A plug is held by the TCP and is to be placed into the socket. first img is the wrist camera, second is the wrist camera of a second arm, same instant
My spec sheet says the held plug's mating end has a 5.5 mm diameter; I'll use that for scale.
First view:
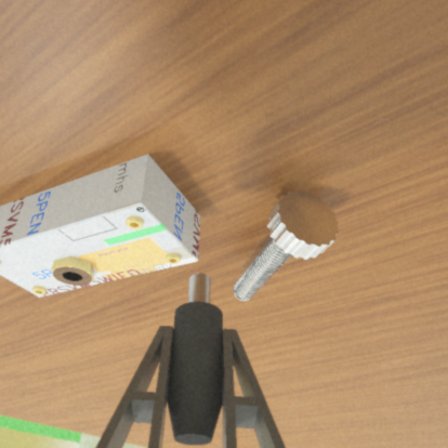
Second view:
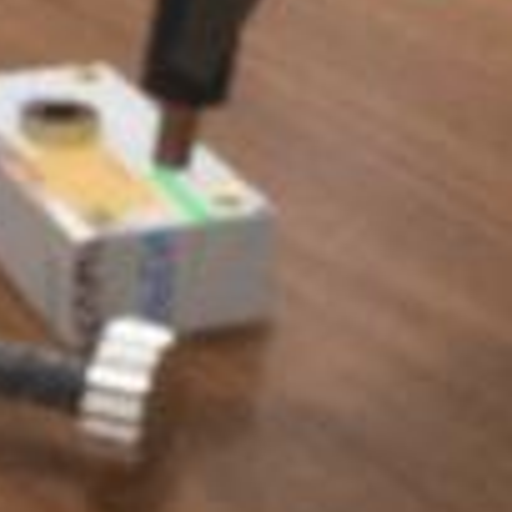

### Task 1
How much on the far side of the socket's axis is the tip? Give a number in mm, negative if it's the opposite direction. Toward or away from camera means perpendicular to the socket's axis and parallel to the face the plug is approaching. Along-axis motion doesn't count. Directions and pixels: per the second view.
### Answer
-40.8

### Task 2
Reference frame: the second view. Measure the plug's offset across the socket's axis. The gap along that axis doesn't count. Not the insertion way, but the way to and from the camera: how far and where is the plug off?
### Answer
40.8 mm too close to the camera

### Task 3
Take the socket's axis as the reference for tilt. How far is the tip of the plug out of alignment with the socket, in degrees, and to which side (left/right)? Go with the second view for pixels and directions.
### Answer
6.6 degrees, left

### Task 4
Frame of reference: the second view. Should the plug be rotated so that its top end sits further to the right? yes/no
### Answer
no
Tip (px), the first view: [200, 276]
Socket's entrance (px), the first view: [72, 276]
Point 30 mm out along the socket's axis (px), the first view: [49, 375]
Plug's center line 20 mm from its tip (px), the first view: [197, 348]
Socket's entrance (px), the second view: [60, 111]
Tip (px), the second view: [170, 168]
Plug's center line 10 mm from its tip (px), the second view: [182, 98]
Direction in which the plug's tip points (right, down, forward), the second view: [-0.19, 0.84, 0.51]
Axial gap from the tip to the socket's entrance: 8.4 mm
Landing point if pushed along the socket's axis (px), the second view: [167, 225]
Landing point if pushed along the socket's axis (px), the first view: [201, 249]
